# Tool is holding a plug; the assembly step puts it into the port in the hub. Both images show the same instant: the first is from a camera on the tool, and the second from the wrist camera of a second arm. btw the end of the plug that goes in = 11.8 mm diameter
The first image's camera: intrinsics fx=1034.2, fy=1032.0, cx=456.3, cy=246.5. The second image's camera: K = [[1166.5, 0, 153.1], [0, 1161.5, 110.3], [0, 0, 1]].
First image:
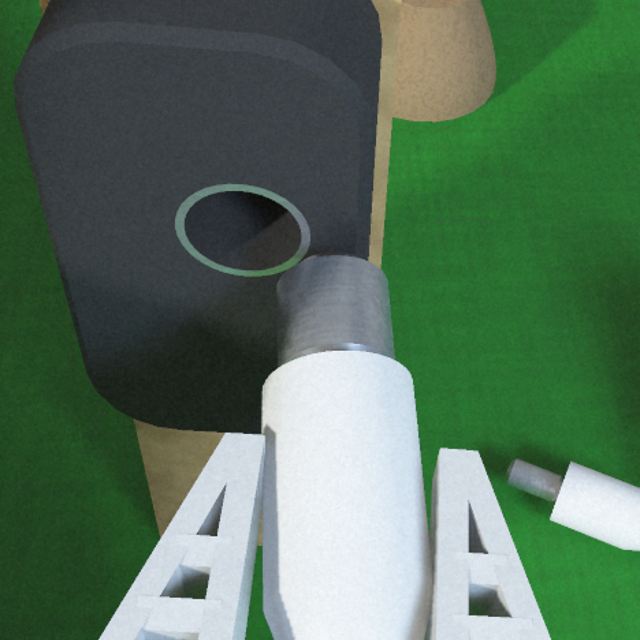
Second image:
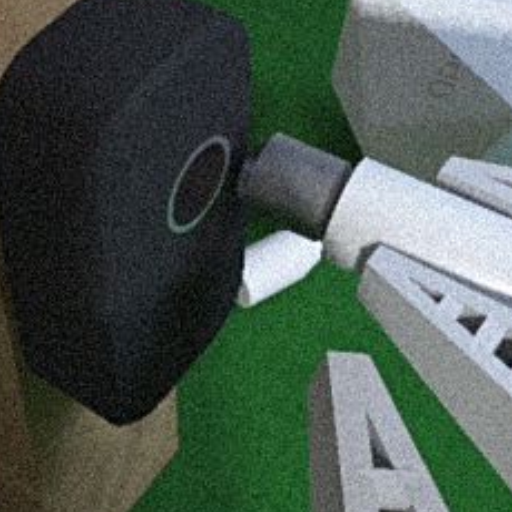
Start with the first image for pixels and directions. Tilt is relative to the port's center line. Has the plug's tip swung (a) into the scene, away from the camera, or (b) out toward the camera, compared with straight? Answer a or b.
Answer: b

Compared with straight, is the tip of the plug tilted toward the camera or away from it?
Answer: The tip is tilted 4.6° toward the camera.

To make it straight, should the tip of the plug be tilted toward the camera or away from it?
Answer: The tip should be tilted 4.6° away from the camera.

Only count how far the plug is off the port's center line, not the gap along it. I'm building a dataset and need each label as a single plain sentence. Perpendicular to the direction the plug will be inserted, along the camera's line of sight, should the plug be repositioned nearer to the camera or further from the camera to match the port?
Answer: It should be repositioned nearer to the camera.

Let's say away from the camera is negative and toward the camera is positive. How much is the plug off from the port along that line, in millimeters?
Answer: -3 mm

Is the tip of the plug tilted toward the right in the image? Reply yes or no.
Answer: no

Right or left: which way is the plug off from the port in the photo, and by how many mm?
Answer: Right, 10 mm

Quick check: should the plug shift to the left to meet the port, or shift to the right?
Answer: It should shift to the left.

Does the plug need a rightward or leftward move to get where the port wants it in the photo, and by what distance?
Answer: Leftward, 10 mm
